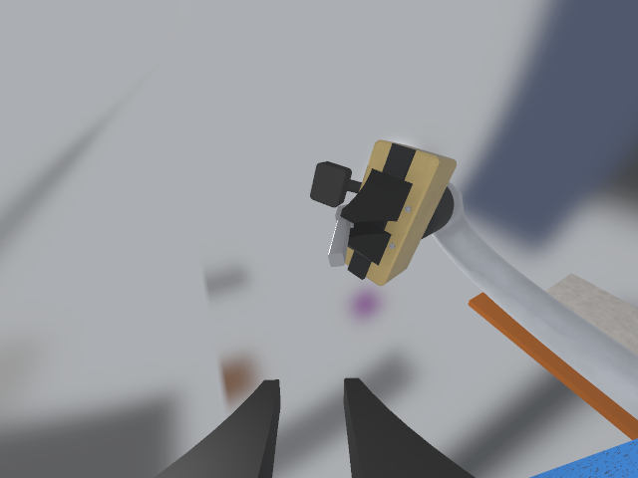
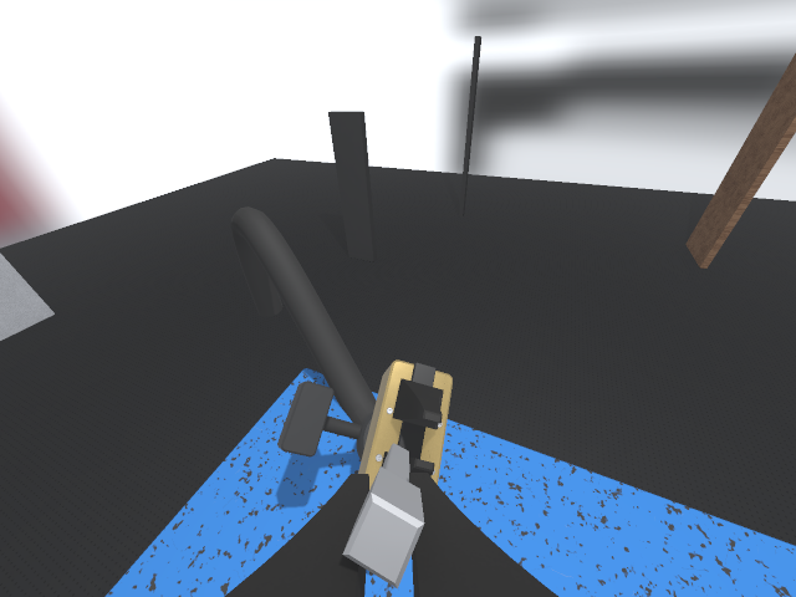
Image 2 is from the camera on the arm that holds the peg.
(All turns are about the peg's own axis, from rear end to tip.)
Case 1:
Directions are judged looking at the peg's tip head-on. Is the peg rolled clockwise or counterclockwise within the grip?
Counterclockwise
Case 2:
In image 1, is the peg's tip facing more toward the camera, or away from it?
Toward
